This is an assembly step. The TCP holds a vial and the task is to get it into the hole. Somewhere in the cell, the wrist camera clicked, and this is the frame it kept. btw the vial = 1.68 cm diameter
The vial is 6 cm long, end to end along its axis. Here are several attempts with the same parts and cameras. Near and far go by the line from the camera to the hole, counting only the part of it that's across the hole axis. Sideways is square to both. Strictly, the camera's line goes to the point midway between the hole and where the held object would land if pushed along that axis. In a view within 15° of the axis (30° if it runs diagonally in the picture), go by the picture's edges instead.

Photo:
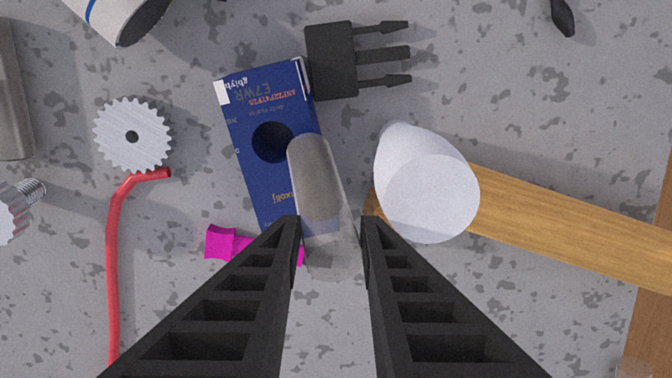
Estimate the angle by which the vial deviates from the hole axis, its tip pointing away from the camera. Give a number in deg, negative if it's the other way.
-13
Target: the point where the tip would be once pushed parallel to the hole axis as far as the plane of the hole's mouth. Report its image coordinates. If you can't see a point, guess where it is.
[308, 146]
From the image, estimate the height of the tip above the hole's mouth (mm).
6.5 mm

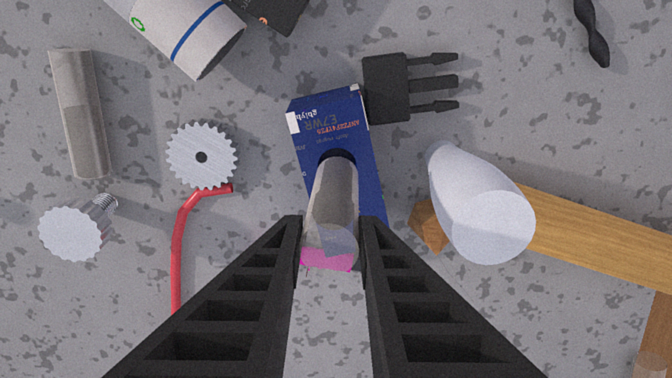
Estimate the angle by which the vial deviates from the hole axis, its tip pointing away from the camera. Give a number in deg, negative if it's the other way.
0
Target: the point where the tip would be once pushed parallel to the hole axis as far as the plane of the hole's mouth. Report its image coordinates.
[336, 160]
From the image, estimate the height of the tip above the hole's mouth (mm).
18.7 mm
